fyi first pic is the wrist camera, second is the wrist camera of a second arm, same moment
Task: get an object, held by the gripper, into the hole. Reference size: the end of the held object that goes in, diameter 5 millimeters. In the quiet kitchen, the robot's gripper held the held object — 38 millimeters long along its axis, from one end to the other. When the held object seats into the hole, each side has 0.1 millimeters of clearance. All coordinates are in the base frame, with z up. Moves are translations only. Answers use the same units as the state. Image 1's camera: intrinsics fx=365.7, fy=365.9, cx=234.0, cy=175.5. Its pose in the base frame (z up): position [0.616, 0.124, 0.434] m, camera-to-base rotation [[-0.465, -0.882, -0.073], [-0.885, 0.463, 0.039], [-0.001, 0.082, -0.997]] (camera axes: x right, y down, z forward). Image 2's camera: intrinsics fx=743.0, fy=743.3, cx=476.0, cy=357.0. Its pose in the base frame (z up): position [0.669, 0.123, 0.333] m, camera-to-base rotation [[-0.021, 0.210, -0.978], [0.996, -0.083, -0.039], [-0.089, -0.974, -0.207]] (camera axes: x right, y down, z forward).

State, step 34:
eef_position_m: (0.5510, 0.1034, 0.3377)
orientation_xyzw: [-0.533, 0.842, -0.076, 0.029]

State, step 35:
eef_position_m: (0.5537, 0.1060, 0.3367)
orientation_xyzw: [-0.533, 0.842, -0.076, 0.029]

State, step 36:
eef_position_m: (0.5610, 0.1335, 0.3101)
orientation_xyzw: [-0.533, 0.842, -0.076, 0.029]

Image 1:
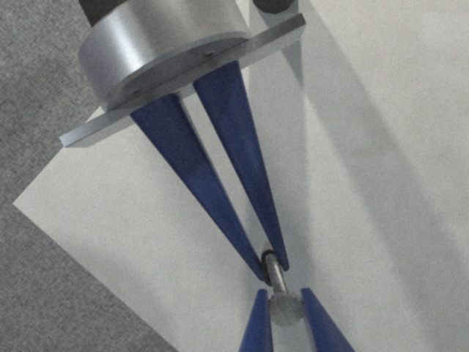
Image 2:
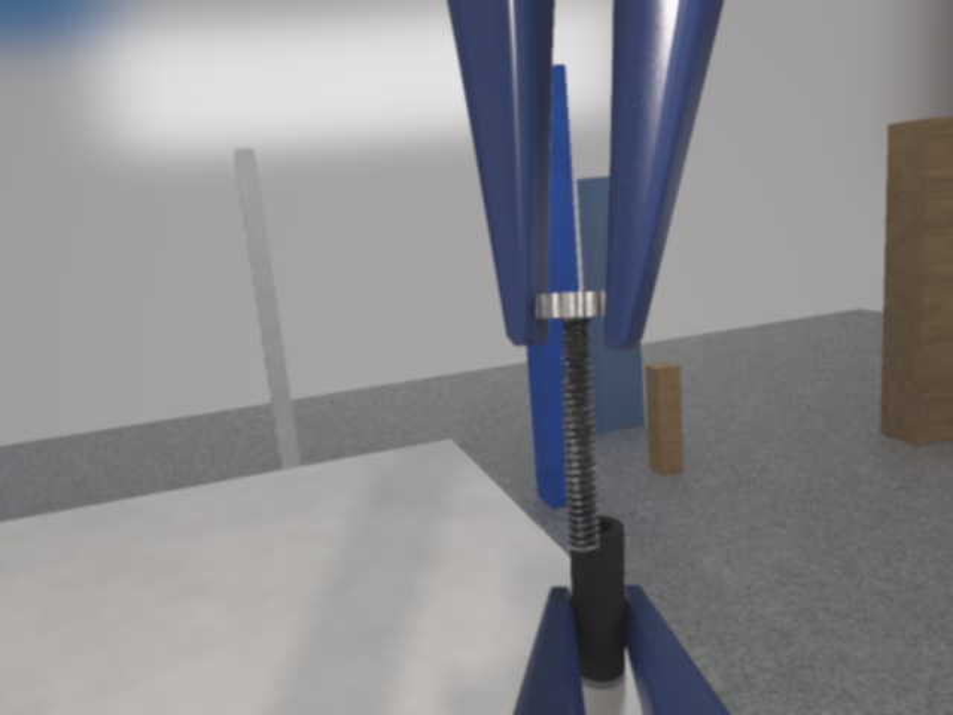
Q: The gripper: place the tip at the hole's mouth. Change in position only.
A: (-0.0081, 0.0030, -0.0007)

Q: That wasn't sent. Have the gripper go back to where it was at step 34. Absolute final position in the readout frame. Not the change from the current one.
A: (0.5510, 0.1034, 0.3377)
